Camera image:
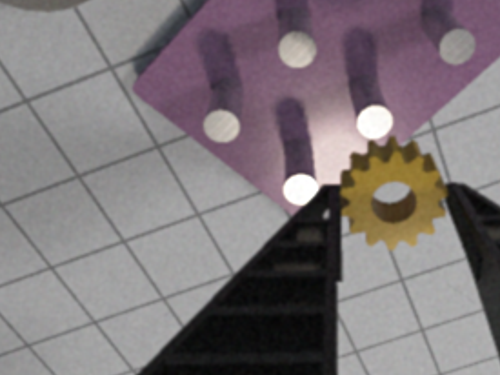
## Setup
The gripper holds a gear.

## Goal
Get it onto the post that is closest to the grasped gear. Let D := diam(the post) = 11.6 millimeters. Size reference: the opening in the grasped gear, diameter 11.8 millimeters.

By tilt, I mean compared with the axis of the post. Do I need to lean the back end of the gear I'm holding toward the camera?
No.
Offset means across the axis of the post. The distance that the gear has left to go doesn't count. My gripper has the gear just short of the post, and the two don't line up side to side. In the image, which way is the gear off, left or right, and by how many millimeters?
Left, 1.3 mm
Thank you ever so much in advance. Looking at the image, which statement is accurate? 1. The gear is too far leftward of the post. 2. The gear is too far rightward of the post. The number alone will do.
1
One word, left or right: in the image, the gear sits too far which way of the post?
left
